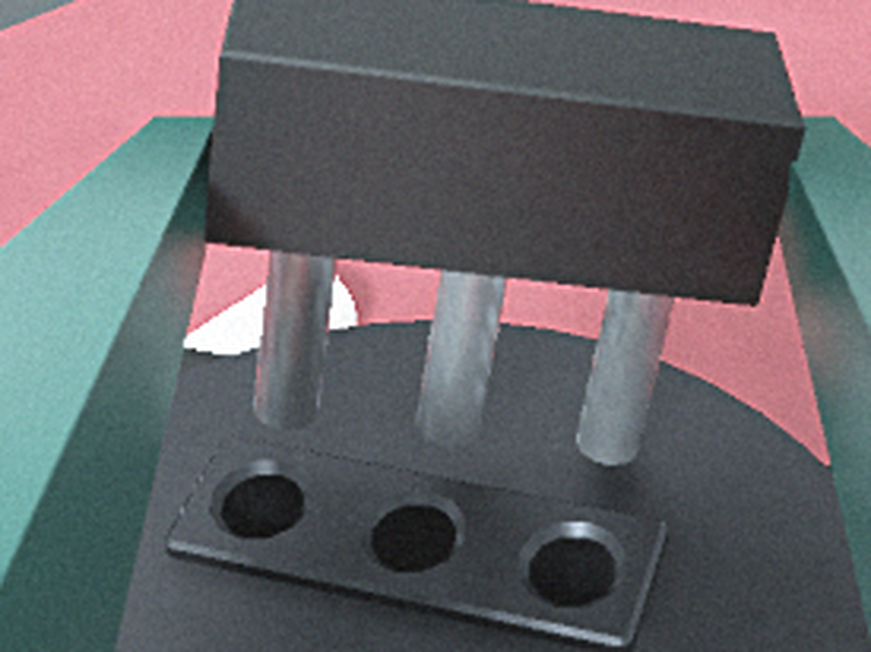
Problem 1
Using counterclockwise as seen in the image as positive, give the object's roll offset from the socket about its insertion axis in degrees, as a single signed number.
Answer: 19

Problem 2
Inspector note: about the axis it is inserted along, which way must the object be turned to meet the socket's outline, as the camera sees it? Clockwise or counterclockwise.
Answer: clockwise

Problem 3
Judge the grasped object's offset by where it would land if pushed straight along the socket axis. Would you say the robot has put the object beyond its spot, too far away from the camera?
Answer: Yes

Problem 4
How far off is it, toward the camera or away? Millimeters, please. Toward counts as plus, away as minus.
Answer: -6 mm

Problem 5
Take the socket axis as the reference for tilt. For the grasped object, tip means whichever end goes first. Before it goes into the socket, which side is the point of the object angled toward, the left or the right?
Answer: It's angled toward the left.

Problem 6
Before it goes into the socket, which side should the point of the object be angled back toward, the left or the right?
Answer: It should be angled back toward the right.

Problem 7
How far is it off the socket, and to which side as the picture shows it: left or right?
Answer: 4 mm to the right

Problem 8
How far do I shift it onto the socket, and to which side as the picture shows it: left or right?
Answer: 4 mm to the left

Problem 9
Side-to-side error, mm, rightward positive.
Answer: 4 mm

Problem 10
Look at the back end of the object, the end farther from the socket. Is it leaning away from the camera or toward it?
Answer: Away
